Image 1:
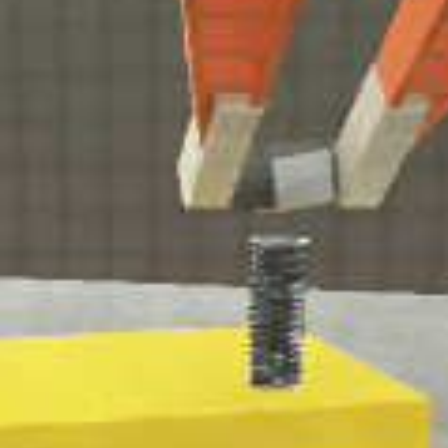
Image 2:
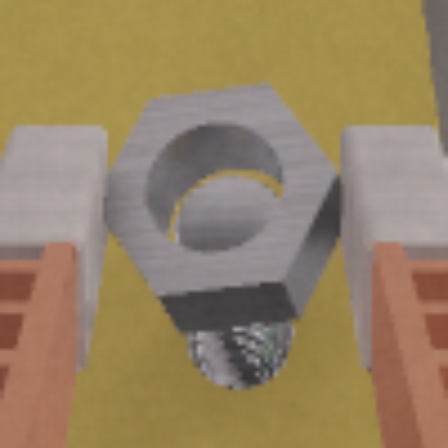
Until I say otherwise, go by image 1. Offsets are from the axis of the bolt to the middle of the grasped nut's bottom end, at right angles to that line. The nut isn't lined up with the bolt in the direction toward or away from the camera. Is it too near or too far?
Too near
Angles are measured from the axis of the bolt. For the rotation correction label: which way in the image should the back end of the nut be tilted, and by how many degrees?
Right, 8°
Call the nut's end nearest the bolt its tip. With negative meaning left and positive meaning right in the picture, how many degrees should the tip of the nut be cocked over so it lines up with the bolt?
-8°
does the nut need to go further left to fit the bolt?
yes
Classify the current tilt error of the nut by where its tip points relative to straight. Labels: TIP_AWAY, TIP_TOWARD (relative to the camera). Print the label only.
TIP_AWAY
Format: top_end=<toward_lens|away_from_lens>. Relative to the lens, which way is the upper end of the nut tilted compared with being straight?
top_end=toward_lens
